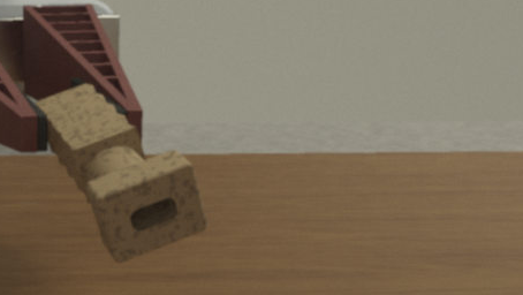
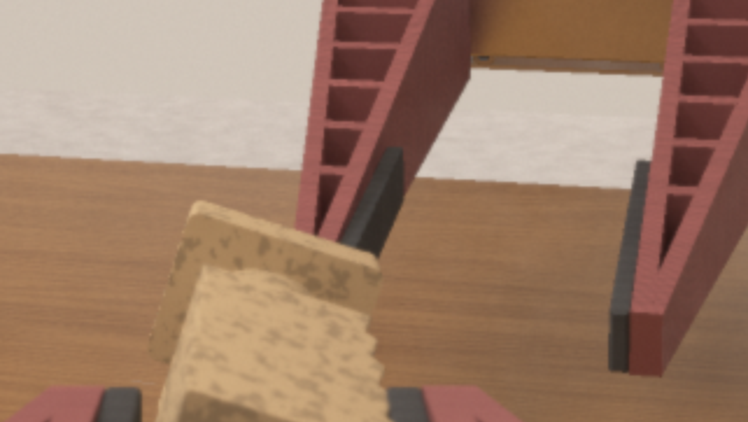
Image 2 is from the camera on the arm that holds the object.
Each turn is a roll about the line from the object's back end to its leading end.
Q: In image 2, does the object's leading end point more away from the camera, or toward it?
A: Away

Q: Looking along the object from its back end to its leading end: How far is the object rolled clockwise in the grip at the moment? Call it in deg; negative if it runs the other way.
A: 18

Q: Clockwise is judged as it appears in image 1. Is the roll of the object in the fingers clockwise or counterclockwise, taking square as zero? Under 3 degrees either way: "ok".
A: Counterclockwise

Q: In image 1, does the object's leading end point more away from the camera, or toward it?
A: Toward

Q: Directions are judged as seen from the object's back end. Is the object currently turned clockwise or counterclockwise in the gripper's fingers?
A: Clockwise

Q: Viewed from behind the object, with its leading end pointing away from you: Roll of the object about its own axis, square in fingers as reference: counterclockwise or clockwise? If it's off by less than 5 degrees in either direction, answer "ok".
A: Clockwise
